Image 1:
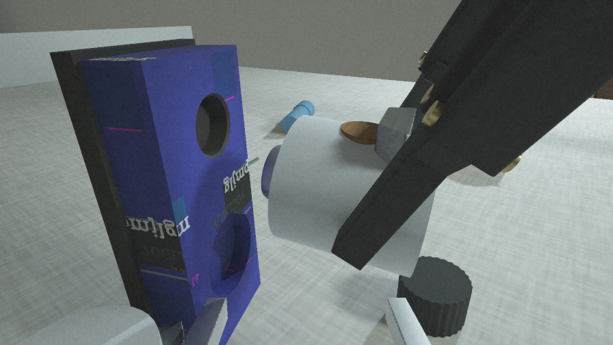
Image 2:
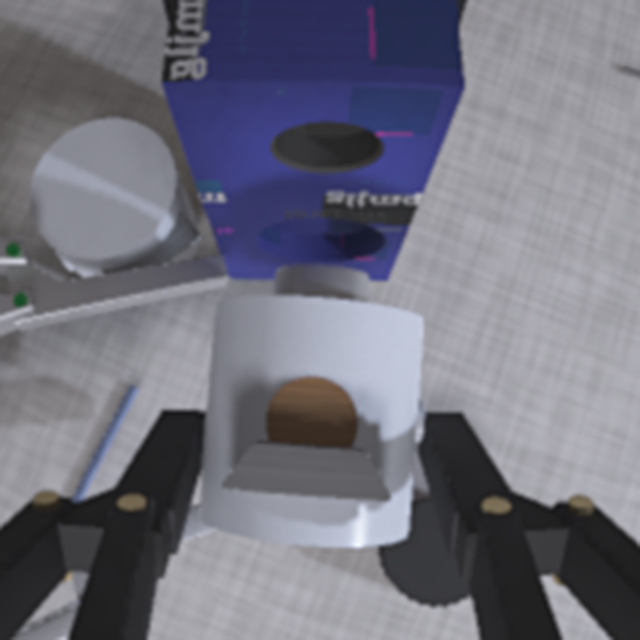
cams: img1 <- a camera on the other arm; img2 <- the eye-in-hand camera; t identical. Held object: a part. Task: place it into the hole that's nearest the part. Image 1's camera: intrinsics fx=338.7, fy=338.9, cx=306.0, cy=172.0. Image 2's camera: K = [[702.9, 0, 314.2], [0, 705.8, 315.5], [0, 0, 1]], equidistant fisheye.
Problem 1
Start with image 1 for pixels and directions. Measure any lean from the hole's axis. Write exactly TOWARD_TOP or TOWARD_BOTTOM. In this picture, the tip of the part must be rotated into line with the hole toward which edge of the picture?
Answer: TOWARD_BOTTOM
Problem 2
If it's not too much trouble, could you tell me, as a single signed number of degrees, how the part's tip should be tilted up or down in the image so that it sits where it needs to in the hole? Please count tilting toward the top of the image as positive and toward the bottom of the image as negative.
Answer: -7°
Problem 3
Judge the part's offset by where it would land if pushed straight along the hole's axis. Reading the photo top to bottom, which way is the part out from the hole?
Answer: Toward the bottom
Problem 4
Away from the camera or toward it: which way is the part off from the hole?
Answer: away
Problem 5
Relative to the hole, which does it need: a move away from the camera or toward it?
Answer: toward
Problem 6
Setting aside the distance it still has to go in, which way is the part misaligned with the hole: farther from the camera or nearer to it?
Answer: Farther
